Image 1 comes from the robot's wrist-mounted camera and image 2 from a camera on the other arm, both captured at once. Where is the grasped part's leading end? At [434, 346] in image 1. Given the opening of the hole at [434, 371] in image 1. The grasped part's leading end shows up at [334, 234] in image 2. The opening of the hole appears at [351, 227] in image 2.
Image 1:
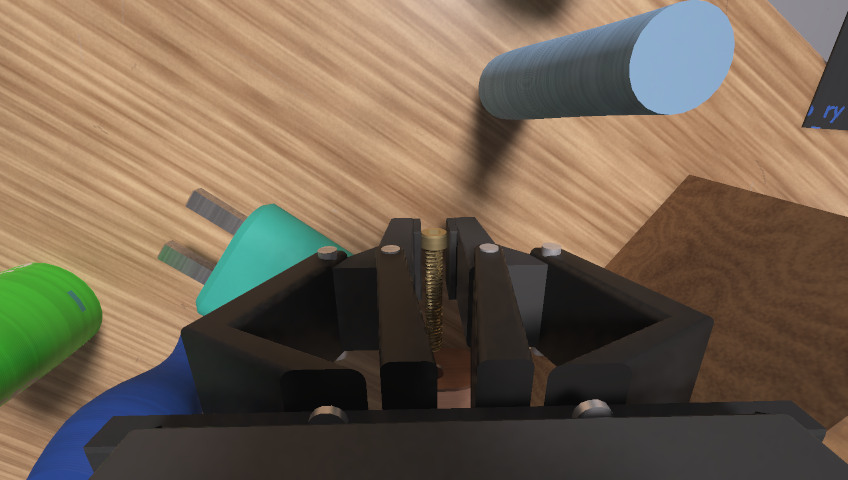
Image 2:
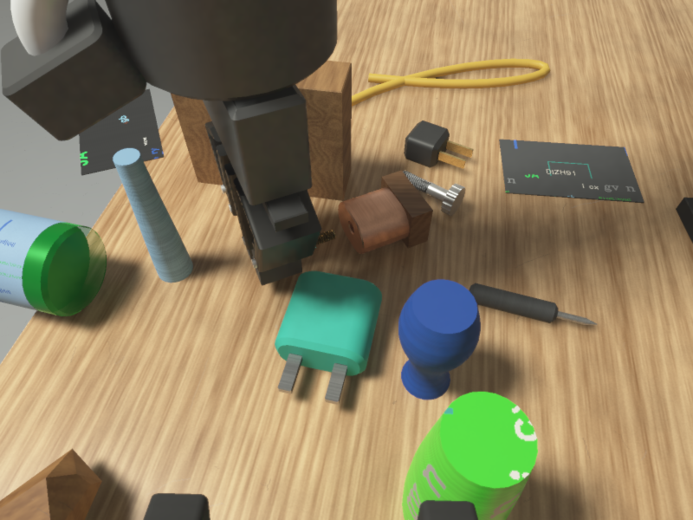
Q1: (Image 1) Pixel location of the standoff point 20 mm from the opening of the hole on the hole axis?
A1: [433, 325]
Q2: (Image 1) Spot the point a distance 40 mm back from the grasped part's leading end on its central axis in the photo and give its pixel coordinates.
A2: [434, 244]
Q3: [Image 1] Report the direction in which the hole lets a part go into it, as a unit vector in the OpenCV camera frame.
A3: [0.03, 0.94, 0.35]
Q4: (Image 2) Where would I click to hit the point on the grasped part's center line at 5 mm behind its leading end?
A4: [325, 236]
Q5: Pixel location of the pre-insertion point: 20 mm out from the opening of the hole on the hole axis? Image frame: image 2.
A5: [318, 239]
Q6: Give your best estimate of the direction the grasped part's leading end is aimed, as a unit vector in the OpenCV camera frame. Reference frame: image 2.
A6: [0.92, -0.32, 0.25]
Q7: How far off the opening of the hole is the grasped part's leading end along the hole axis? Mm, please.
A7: 10.6 mm
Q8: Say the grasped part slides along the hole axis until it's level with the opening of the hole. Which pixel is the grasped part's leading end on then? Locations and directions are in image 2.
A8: [351, 228]
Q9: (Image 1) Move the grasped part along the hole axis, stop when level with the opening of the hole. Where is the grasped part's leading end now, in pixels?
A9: [434, 370]
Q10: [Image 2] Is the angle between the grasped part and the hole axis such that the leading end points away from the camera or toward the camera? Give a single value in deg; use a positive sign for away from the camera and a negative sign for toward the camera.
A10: -1
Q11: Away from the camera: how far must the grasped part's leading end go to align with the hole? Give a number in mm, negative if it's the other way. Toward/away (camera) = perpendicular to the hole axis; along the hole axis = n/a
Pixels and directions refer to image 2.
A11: -0.5
